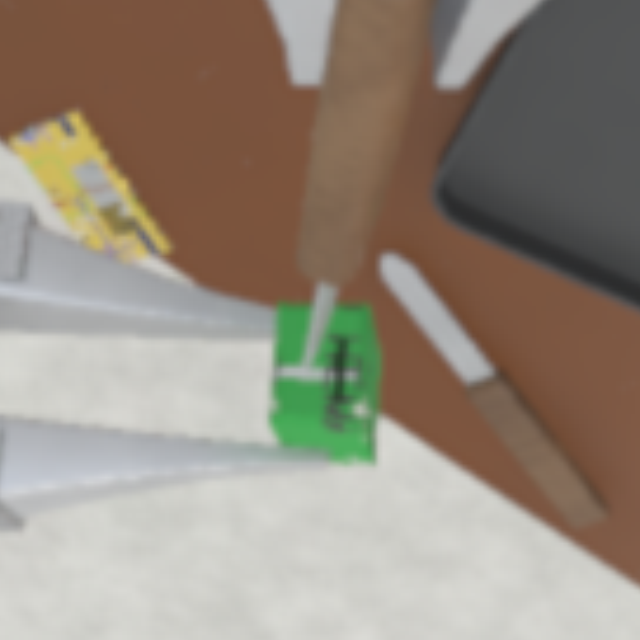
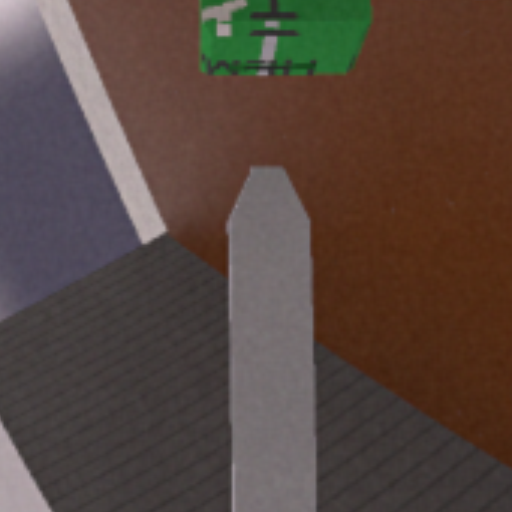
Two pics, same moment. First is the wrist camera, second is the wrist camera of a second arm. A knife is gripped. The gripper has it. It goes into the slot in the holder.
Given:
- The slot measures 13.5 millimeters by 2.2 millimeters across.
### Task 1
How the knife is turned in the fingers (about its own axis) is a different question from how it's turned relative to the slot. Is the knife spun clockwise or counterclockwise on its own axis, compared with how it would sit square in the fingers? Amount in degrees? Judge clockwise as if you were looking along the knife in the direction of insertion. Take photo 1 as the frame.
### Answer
Clockwise, 21°
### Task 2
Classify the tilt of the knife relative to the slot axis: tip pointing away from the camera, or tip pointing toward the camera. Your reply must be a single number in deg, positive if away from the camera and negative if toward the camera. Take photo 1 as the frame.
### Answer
3
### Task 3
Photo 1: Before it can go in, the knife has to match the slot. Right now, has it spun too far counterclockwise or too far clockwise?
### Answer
clockwise
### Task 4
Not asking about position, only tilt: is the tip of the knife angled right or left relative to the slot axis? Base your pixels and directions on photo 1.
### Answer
Left
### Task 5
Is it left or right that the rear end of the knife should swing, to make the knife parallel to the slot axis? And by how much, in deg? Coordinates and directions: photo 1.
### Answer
Left, 8°
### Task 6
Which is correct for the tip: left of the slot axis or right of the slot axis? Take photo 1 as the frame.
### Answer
Left
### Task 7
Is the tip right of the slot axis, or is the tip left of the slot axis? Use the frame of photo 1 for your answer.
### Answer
Left
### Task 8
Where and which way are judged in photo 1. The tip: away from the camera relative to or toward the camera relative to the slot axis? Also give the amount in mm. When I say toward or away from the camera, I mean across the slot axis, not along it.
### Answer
Toward, 0.3 mm
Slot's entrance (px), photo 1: [340, 368]
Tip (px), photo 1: [314, 353]
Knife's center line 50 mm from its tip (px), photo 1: [332, 267]
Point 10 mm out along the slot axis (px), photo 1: [335, 355]
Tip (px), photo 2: [267, 167]
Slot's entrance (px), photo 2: [272, 67]
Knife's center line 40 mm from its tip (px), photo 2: [273, 438]
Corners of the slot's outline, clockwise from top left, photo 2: [229, 64], [316, 63], [314, 69], [228, 70]
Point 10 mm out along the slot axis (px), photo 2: [274, 127]
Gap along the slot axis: 17.3 mm
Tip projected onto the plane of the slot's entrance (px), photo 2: [263, 59]
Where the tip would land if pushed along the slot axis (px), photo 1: [323, 376]
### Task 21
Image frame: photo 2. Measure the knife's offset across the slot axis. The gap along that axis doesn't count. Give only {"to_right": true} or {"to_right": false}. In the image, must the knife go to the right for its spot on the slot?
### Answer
{"to_right": true}
